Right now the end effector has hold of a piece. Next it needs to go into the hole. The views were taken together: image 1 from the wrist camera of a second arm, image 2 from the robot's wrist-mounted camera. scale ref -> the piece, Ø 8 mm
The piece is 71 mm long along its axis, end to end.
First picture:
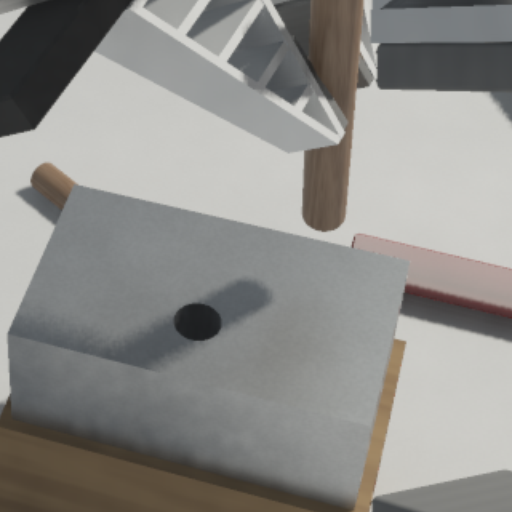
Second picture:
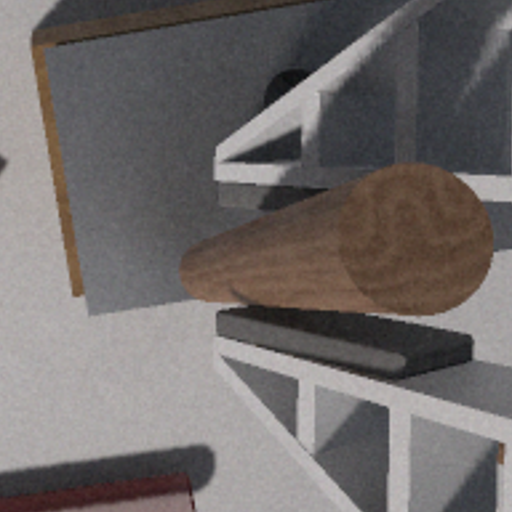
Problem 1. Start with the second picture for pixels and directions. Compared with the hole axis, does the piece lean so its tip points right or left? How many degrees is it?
Right, 1°
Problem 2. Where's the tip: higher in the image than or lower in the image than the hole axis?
Lower
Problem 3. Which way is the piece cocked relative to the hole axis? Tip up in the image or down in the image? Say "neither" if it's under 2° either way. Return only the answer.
Down
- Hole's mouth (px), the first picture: (197, 321)
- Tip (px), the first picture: (323, 213)
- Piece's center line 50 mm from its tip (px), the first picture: (334, 45)
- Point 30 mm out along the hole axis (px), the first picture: (205, 210)
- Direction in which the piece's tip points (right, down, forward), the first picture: [0.10, 0.57, 0.81]
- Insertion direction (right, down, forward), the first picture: [0.02, 0.72, 0.70]
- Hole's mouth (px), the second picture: (295, 99)
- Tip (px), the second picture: (210, 271)
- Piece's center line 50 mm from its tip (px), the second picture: (310, 255)
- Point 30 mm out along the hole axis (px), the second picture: (365, 97)
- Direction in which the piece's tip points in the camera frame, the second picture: [0.04, 0.14, 0.99]
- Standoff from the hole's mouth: 14.9 mm
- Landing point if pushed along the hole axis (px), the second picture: (193, 252)
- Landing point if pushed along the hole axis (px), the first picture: (316, 267)
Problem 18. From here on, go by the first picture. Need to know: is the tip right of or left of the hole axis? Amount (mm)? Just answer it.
Right, 20.6 mm
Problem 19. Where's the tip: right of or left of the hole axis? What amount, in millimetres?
Right, 20.6 mm
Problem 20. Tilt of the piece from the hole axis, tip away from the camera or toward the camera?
Away
